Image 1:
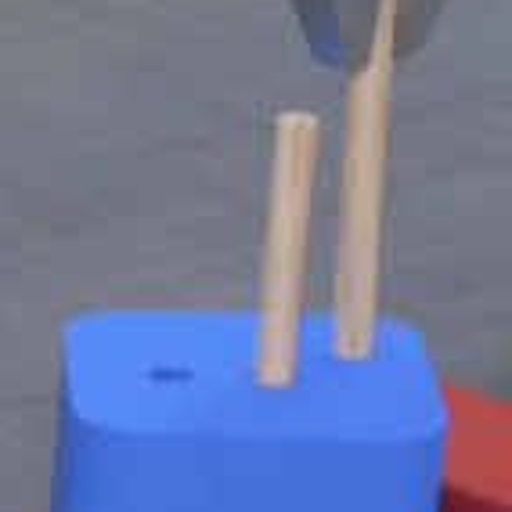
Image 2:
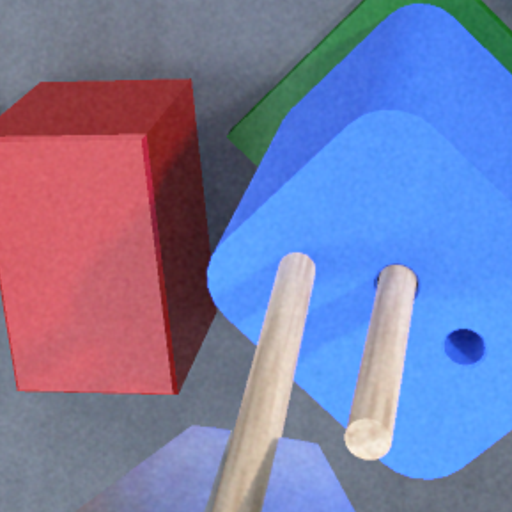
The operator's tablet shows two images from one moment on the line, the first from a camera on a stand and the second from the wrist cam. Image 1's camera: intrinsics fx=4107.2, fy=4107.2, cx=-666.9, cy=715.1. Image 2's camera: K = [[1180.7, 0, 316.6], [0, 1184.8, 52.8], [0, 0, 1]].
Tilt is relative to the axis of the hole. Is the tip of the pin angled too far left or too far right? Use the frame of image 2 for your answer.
Too far left

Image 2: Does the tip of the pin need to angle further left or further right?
Further right

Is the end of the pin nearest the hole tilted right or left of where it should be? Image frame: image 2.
left

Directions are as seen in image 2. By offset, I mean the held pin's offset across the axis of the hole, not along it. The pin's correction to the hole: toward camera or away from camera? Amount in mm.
Away from camera, 5 mm.

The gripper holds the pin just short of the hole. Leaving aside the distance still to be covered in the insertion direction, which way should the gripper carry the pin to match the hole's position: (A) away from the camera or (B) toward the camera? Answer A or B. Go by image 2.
A

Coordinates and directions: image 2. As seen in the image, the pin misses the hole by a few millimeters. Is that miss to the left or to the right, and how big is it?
To the left, 20 mm
